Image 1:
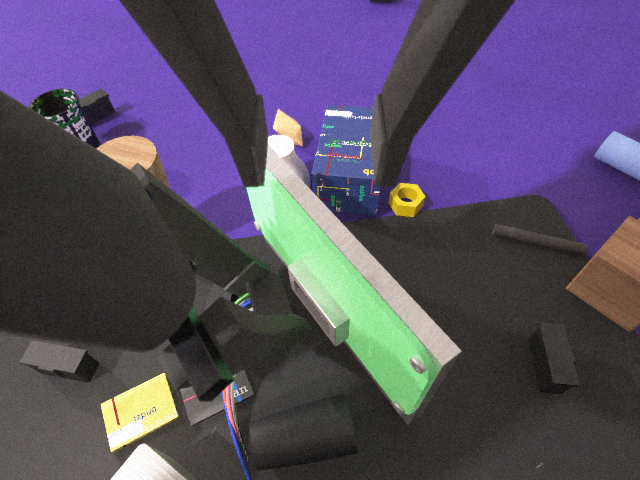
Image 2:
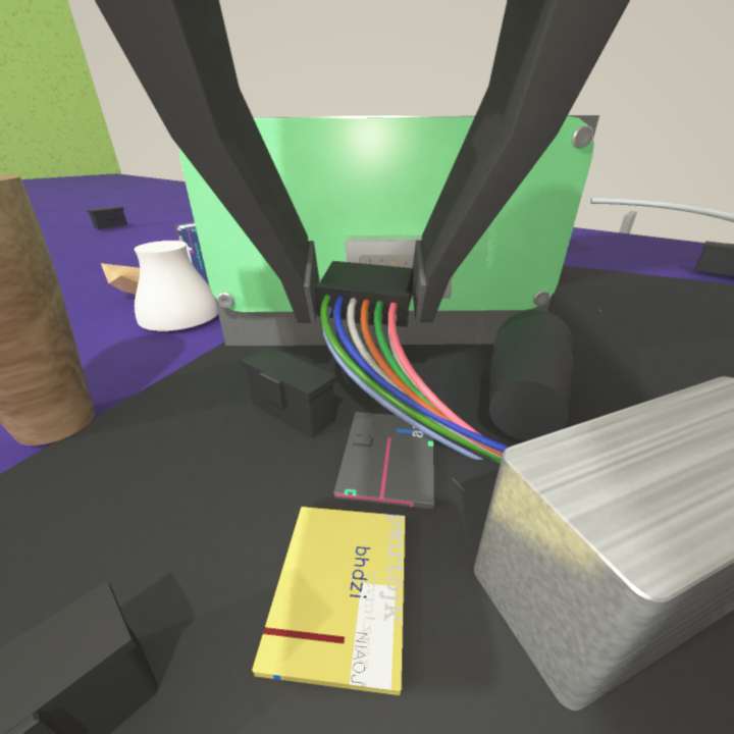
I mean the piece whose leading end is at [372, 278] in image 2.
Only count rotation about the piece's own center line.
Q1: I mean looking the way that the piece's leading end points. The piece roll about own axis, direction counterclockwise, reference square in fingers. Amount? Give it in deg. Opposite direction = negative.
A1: +2
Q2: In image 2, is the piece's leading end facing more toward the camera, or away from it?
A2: away
